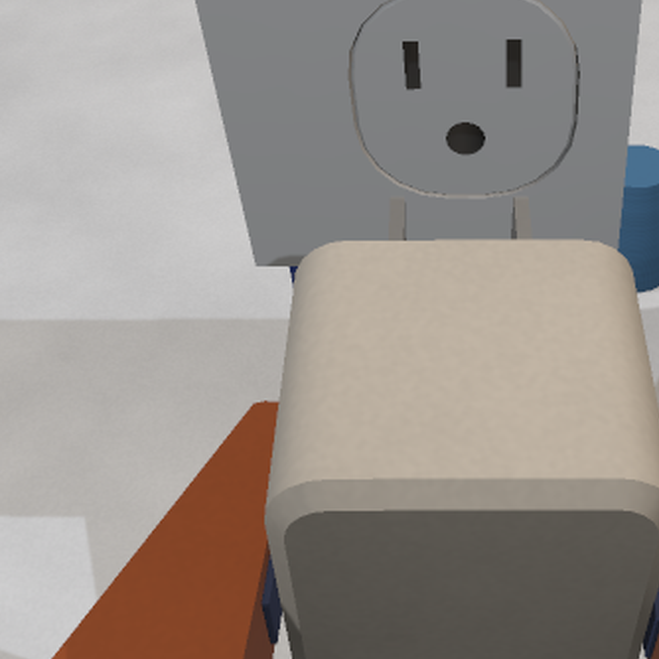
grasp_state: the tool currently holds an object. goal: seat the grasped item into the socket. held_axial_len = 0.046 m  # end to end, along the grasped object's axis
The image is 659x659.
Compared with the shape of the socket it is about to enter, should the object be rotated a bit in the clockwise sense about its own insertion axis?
No
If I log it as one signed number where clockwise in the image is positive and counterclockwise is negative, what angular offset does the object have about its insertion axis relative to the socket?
3°
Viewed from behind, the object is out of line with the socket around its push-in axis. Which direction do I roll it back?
Counterclockwise
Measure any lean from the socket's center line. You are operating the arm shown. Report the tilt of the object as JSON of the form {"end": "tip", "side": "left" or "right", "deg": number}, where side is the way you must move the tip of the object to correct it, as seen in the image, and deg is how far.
{"end": "tip", "side": "right", "deg": 3}
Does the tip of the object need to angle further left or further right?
Further right
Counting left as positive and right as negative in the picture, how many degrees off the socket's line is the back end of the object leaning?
-3°
